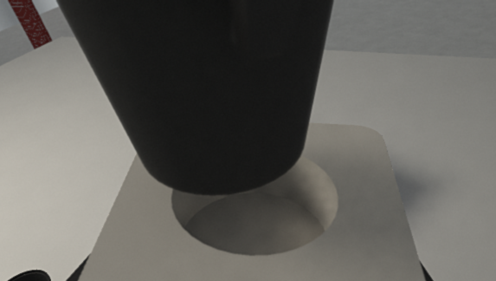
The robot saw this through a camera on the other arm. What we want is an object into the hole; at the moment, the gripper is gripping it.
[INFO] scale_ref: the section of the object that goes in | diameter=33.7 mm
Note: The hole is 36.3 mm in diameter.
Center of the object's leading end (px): [223, 139]
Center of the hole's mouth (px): [255, 192]
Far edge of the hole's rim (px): [253, 145]
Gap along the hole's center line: 11.1 mm
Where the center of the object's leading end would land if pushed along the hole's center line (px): [225, 181]
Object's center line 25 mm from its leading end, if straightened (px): [217, 13]
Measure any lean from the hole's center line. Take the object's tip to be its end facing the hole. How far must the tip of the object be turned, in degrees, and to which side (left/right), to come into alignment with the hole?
4 degrees, left
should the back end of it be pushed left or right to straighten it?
right
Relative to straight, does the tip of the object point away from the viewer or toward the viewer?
away
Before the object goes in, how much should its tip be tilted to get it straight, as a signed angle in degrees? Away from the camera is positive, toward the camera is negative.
-2°
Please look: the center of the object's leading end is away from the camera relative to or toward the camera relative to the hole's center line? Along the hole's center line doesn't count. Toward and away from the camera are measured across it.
Away
